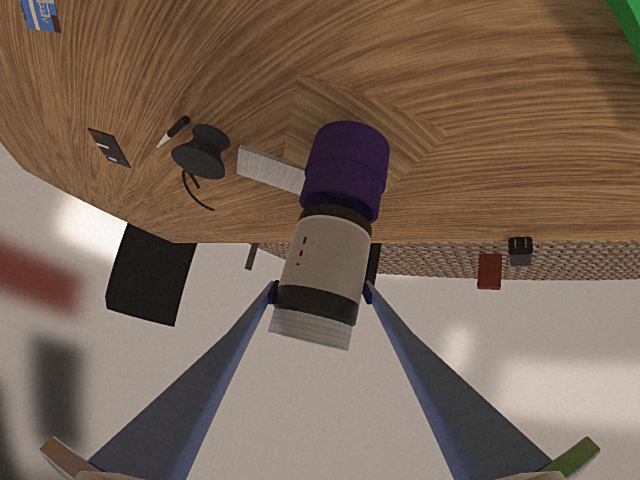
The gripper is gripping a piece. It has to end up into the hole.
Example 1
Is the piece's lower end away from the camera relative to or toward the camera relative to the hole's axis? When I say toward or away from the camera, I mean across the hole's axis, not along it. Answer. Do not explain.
toward
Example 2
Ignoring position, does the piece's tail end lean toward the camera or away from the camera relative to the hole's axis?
toward
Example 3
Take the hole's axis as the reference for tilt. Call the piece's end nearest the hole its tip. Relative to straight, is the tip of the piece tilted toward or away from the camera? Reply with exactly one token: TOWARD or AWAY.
AWAY
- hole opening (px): (338, 209)
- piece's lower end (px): (336, 223)
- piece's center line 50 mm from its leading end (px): (316, 306)
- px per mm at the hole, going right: 1.6
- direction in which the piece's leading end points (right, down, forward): [0.23, -0.88, 0.42]
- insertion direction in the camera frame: [0.23, -0.93, 0.28]
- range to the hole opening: 15.9 cm
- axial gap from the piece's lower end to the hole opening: 11.8 mm
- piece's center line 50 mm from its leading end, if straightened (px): (316, 307)
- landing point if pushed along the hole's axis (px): (340, 205)
